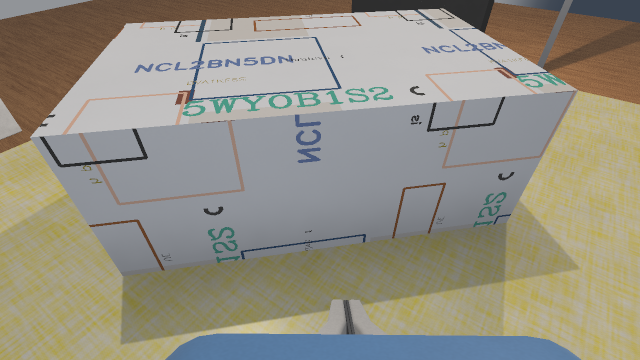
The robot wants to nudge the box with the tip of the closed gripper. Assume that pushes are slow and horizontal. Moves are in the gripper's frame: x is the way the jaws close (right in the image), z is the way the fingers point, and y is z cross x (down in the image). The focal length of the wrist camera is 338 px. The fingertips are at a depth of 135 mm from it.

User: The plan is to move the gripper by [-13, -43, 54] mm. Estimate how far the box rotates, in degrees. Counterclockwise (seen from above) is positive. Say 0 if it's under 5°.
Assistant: 0

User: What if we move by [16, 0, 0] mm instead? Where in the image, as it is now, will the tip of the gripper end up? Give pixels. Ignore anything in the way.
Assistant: [386, 312]

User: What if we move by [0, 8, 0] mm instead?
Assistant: [345, 332]
